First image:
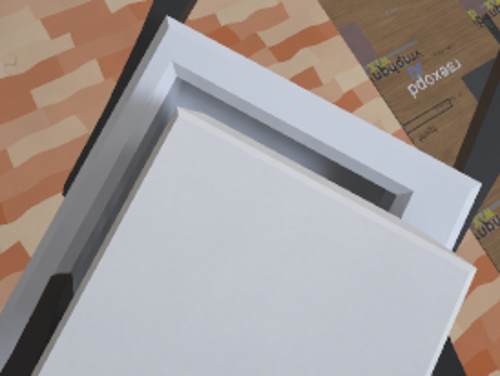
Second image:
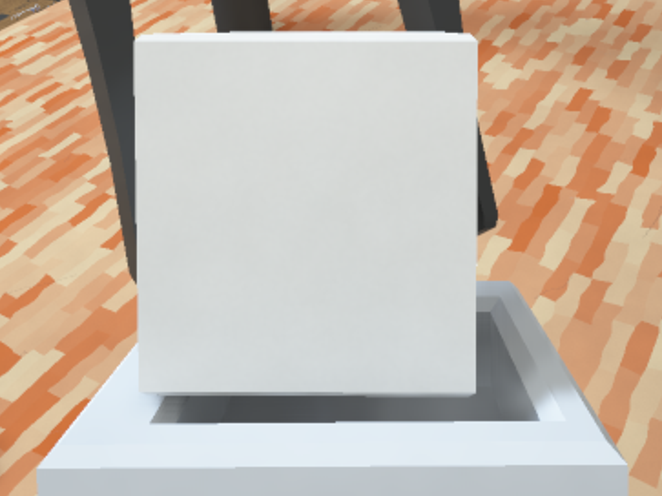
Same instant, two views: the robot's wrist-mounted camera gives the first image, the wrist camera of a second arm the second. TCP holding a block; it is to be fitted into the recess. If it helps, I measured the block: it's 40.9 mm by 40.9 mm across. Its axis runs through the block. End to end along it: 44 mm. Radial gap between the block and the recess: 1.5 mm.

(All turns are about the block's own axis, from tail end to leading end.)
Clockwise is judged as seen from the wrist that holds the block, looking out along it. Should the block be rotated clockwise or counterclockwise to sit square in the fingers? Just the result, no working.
Counterclockwise
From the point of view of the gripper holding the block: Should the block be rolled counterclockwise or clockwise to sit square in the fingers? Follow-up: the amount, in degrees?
Counterclockwise, 28°
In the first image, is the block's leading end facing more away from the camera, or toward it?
Away
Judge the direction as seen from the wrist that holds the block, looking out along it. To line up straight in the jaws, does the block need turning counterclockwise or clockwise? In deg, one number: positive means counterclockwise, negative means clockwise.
28
